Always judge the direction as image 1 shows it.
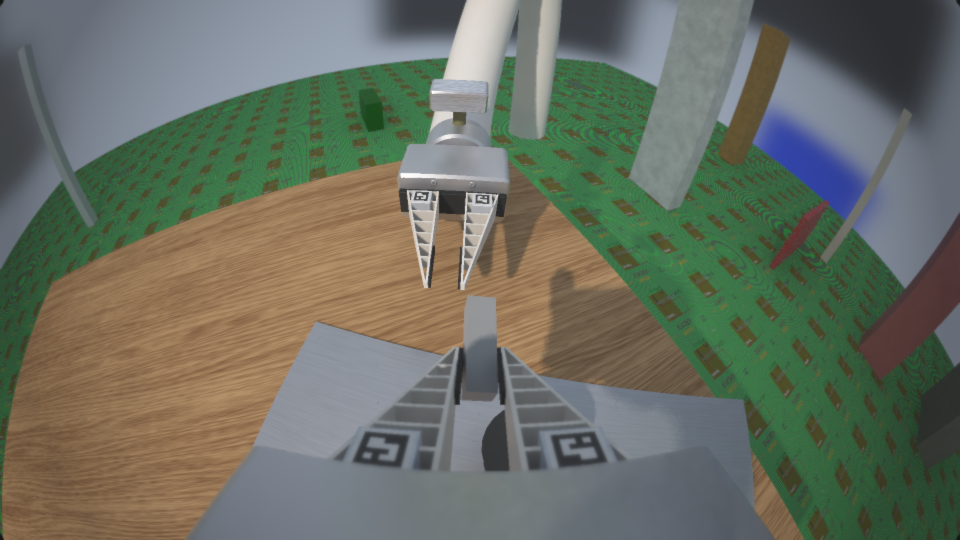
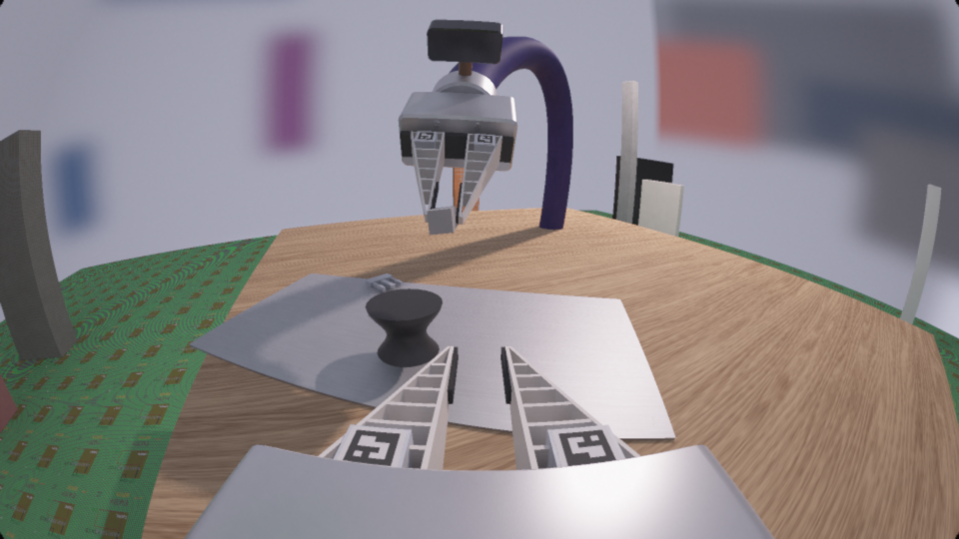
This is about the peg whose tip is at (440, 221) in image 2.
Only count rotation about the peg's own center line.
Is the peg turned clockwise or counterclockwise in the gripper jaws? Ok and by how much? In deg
clockwise, 9°
